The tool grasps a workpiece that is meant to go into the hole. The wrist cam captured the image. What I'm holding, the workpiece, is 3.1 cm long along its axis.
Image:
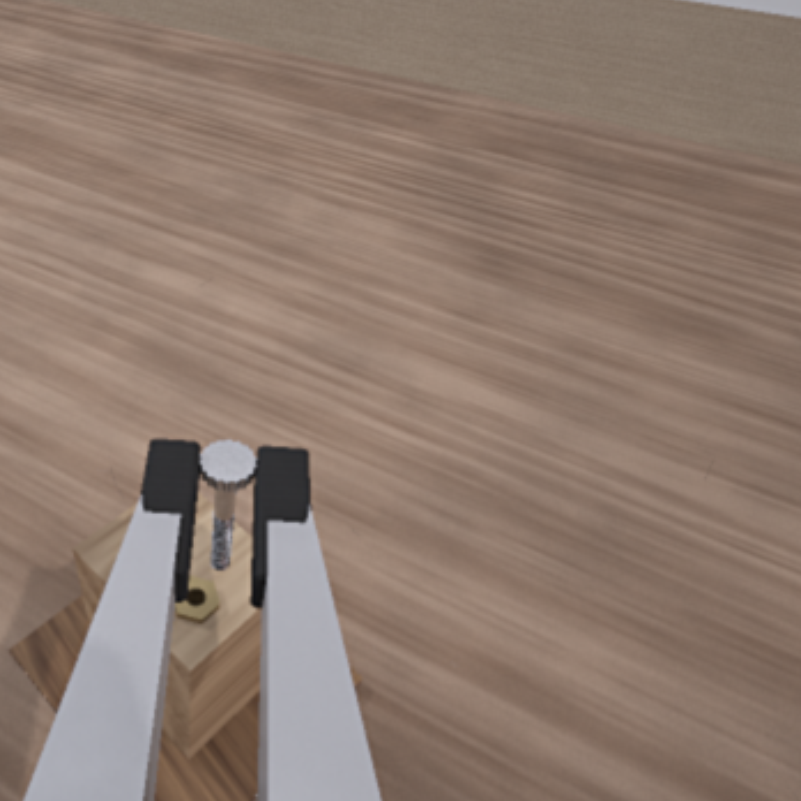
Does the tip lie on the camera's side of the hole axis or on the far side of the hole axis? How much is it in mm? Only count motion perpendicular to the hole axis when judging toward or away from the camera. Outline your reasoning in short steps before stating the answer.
Tip at [220, 563], hole at [195, 597]
Gap along the axis ≈ 8.0 mm
Pushed straight in, it lands at [218, 584]
Its miss has a component of 13.9 px away from the camera
Scale that way ≈ 4.26 px/mm
Offset = 13.9 / 4.26 = 3.3 mm
Final answer: Far side, 3.3 mm
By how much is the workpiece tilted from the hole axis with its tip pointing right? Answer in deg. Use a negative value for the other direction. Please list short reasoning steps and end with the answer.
Tip at [220, 563]
30 mm back along its center line: [227, 464]
If it were straight, that would be at [226, 465]
The difference has a component of 1.3 px right
At about 5.92 px/mm, that's 1.3 / 5.92 = 0.2 mm
Its top leans asin(0.2 / 30) = 0° that way
Final answer: 0
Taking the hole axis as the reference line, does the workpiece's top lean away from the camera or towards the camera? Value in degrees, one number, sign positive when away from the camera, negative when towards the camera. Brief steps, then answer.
Tip at [220, 563]
30 mm back along its center line: [227, 464]
If it were straight, that would be at [226, 465]
The difference has a component of 1.3 px away from the camera
At about 4.48 px/mm, that's 1.3 / 4.48 = 0.3 mm
Its top leans asin(0.3 / 30) = 1° that way, so its tip points towards the camera
Final answer: 1
